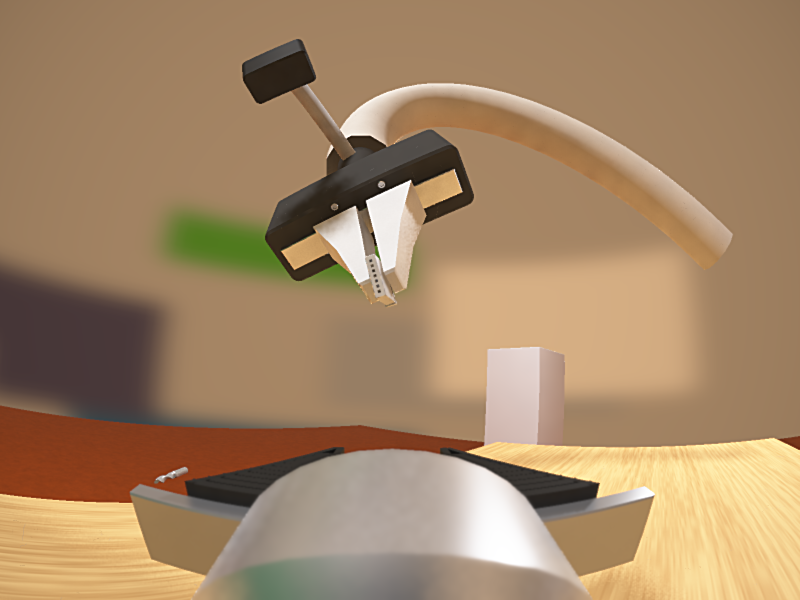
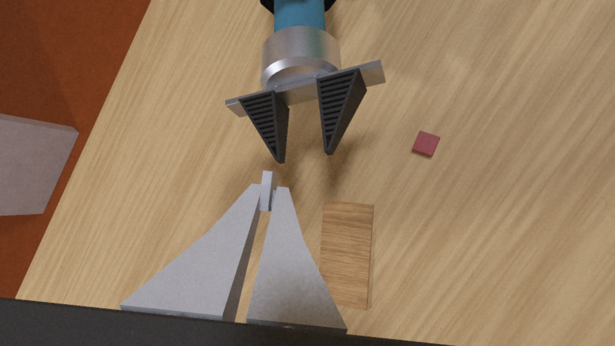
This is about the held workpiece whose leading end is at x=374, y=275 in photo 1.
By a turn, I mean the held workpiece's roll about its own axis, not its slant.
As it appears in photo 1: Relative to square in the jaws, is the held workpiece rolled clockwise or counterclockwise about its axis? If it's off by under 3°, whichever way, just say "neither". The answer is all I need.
clockwise
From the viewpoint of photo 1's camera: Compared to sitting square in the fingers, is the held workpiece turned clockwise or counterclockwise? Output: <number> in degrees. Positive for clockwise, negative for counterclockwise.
5
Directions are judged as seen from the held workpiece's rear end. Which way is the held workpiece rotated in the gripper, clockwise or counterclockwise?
counterclockwise
